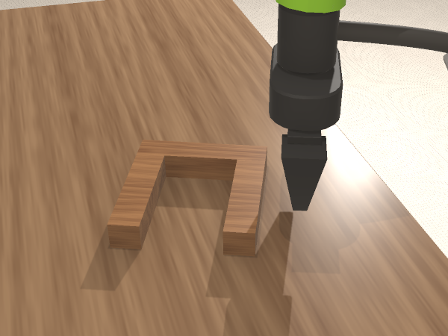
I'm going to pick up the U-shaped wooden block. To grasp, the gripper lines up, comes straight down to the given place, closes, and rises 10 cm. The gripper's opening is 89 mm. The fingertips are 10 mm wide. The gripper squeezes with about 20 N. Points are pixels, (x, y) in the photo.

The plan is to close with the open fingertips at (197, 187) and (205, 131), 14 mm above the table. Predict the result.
It's held firmly, and lifts cleanly.
